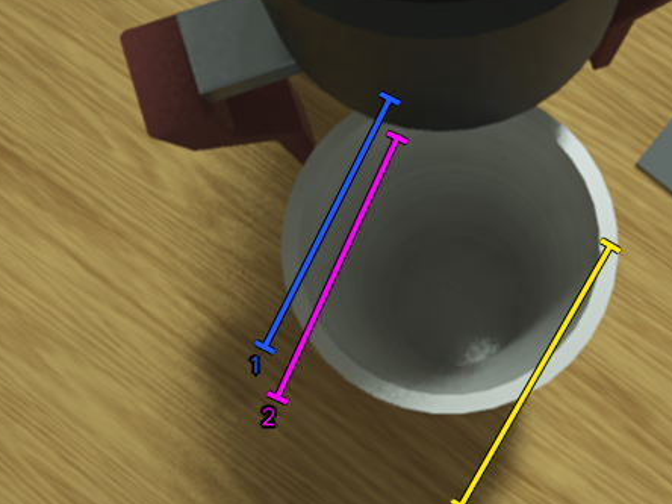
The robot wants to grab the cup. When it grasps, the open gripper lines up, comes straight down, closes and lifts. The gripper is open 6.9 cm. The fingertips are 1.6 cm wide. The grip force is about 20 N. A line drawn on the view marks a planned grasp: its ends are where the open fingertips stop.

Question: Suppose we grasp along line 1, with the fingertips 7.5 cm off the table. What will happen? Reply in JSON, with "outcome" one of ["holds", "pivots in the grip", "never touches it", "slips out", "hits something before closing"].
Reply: {"outcome": "slips out"}
